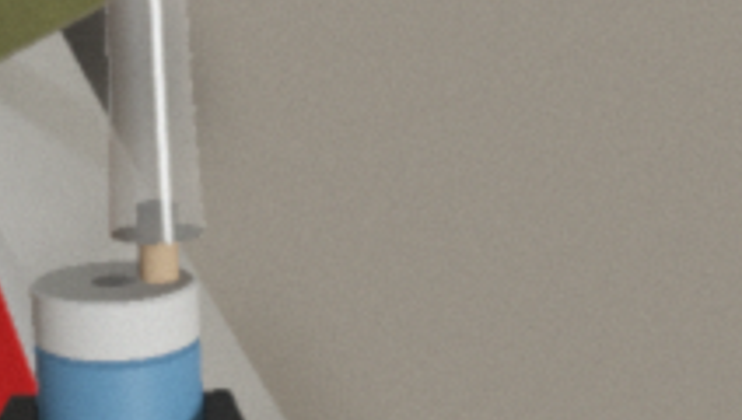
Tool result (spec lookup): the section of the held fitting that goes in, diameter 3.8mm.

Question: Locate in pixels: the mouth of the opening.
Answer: [113, 280]

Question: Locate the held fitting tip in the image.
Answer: [159, 278]

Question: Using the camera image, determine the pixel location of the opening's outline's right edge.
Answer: [136, 280]

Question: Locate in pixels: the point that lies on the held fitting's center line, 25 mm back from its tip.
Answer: [147, 26]

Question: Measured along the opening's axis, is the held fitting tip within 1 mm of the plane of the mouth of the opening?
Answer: yes

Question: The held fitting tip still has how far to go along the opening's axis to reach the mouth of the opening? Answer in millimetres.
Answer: 0.2 mm

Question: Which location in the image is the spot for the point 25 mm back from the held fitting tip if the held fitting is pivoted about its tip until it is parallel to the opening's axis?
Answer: [146, 26]

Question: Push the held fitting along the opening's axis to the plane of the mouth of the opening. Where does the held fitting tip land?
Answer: [159, 279]

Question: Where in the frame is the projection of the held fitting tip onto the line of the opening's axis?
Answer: [113, 279]
